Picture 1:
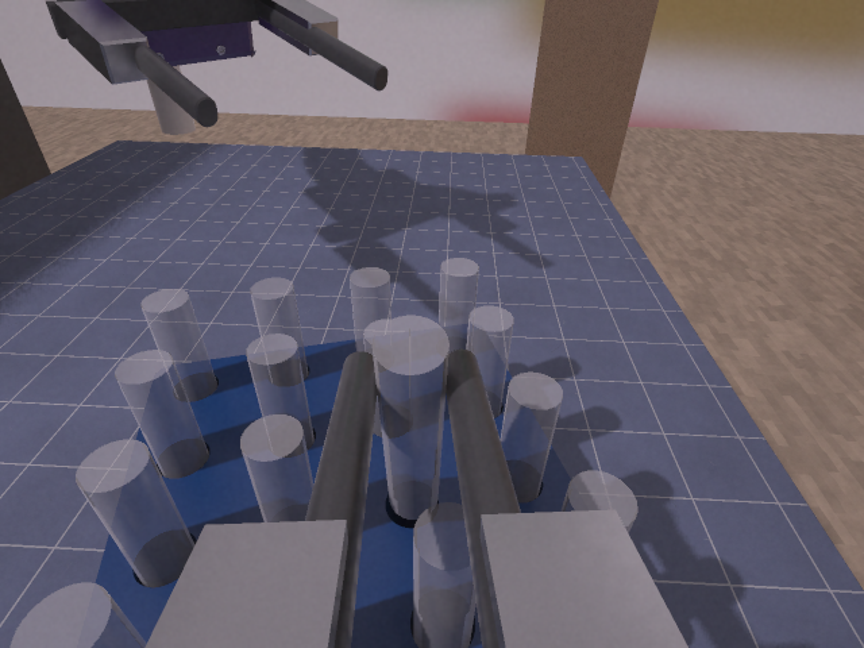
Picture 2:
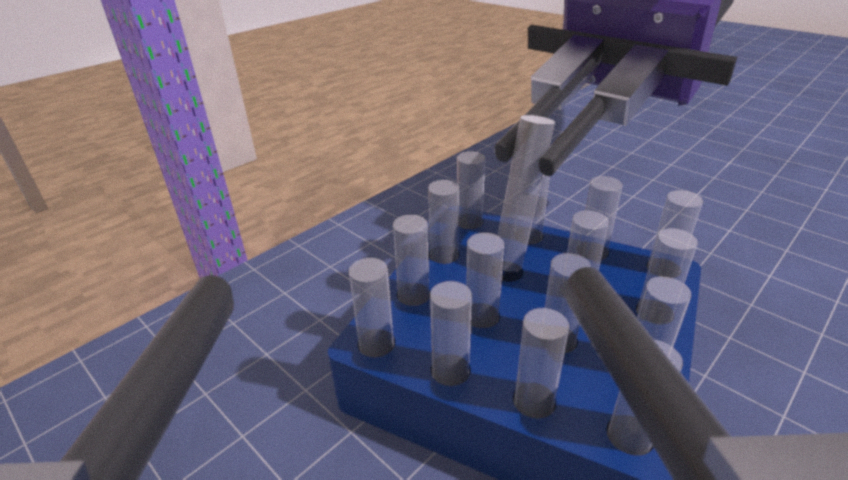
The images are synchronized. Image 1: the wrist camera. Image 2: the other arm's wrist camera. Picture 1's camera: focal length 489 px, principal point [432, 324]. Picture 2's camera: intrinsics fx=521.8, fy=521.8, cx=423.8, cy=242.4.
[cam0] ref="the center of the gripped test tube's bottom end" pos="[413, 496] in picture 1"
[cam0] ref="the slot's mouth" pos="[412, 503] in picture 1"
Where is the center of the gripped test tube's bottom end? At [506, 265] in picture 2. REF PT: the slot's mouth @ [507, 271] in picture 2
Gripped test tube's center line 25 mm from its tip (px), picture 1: [413, 460]
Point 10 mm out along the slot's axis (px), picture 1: [412, 484]
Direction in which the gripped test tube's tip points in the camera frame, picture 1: [-0.02, 0.66, 0.75]
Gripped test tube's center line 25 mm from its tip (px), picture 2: [516, 222]
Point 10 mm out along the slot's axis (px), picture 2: [508, 256]
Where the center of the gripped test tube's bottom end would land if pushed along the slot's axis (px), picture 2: [506, 271]
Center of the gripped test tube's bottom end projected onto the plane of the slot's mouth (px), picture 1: [413, 503]
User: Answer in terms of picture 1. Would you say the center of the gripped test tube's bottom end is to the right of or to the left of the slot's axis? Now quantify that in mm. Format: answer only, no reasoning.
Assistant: Right, 0.5 mm
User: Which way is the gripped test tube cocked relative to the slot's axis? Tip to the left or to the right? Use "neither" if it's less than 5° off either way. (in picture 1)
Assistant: neither
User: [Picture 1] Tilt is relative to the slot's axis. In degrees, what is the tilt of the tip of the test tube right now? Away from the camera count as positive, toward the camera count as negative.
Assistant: +12.1°
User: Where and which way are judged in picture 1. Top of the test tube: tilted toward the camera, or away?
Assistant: Toward
